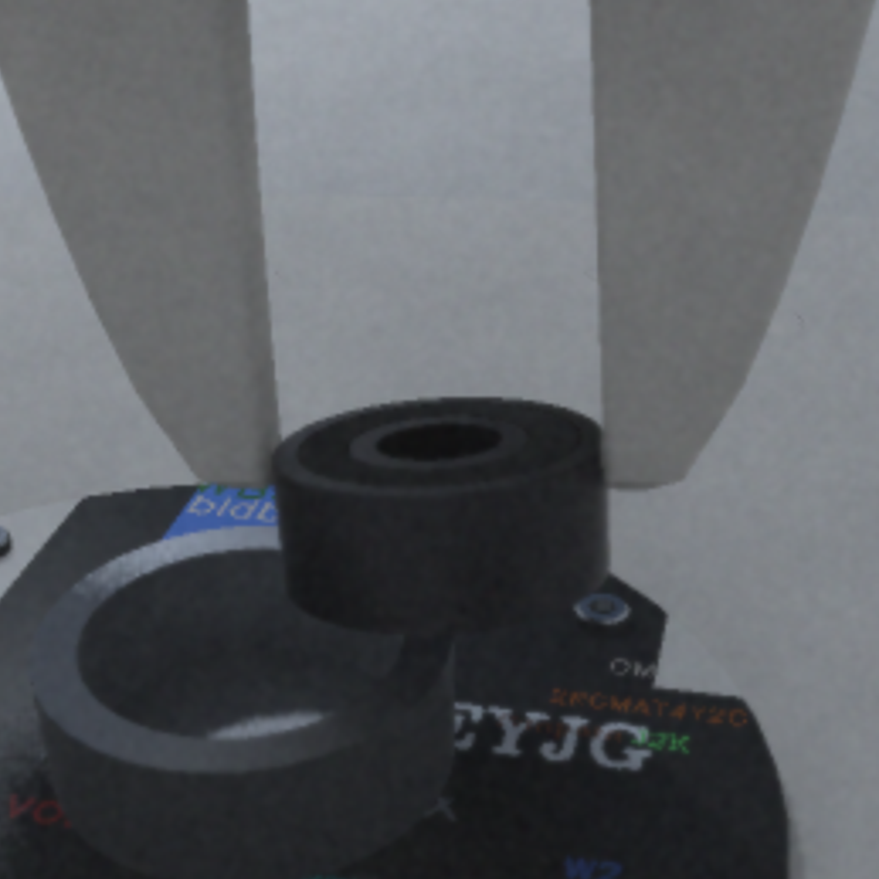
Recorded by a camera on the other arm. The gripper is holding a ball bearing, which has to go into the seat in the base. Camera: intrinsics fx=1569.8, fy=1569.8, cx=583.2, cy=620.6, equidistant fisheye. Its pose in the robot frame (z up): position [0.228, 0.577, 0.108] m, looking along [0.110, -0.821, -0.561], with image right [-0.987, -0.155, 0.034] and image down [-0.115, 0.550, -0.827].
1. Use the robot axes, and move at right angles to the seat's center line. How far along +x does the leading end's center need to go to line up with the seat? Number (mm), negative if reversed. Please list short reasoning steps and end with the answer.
Move right ≈ -21.7 mm, along [-0.95, -0.31, 0.00]
Move to the far side ≈ -1.8 mm, along [0.31, -0.95, 0.00]
x: -21.7 × -0.95 + -1.8 × 0.31 = 20.1 mm
Final answer: 20.1

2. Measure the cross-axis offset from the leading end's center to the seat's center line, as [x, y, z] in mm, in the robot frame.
[20.0, 8.4, 0.0]

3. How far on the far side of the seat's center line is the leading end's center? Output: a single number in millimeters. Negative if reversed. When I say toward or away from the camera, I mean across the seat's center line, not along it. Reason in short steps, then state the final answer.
Leading end at (446, 568), seat at (239, 635)
Gap along the axis ≈ 5.4 mm
Pushed straight in, it lands at (447, 612)
Its miss has a component of 9.6 px to the far side
Scale that way ≈ 5.45 px/mm
Offset = 9.6 / 5.45 = 1.8 mm
Final answer: 1.8

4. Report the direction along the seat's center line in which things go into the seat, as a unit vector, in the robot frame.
[0.00, 0.00, -1.00]

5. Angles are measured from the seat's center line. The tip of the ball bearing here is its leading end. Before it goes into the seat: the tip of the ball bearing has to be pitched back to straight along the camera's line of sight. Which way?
Away from the lens

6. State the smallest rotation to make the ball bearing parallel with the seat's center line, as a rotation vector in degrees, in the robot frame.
[-10, -5, 0]
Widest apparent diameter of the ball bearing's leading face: 326 px
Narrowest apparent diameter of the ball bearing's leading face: 120 px
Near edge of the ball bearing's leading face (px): (461, 633)
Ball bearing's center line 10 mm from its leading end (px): (440, 475)
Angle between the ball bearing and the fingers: 0°
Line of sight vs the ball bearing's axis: 69°
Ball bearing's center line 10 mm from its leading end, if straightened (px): (445, 483)
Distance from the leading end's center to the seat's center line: 21.7 mm
